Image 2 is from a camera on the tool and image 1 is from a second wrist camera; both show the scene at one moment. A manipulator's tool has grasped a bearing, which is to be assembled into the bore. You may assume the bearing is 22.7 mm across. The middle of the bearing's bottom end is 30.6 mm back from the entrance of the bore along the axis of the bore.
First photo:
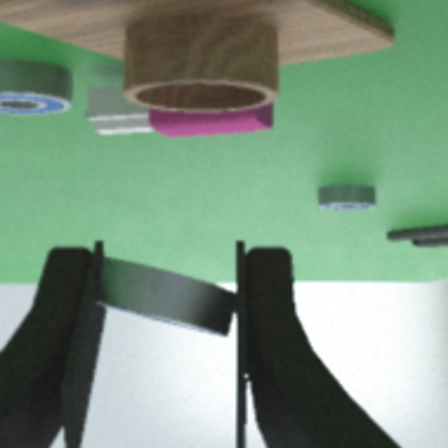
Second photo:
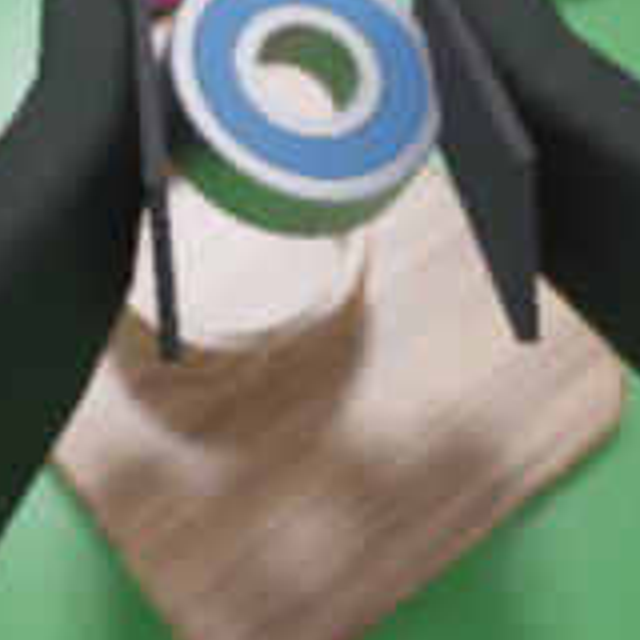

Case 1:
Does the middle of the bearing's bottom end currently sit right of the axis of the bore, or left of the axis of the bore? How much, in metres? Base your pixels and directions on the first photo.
left, 0.0045 m
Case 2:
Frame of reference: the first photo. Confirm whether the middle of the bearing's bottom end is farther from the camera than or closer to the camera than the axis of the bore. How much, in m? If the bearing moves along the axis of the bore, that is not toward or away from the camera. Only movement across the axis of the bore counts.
closer, 0.0051 m
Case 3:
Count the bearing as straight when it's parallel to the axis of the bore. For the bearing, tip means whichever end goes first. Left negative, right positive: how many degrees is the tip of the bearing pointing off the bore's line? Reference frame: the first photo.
15°
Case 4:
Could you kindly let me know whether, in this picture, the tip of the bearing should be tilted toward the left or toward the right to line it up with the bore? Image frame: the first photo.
The tip should be tilted toward the left.
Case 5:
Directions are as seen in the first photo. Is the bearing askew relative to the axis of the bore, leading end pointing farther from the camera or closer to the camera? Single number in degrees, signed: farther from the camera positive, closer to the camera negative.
1
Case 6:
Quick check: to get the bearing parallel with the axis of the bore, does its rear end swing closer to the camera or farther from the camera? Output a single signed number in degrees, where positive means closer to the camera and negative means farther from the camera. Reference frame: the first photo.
-1
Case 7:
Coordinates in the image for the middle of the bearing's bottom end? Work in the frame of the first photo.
[172, 276]
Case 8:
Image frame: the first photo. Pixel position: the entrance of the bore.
[201, 97]
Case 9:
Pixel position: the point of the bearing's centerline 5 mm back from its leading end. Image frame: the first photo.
[163, 307]
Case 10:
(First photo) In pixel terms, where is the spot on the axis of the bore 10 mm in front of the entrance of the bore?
[200, 154]
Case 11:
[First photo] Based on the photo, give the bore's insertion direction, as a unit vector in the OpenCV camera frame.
[0.00, -0.96, 0.29]
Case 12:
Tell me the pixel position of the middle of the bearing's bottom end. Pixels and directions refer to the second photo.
[284, 110]
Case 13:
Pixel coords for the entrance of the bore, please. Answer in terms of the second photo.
[229, 218]
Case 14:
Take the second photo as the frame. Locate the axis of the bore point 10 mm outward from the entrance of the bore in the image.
[229, 171]
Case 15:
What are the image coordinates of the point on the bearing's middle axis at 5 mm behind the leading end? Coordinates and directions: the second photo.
[301, 81]
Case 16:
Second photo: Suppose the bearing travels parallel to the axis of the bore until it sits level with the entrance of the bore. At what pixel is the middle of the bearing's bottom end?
[279, 266]
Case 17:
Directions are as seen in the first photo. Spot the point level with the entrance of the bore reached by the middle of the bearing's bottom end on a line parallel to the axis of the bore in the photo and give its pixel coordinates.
[175, 90]
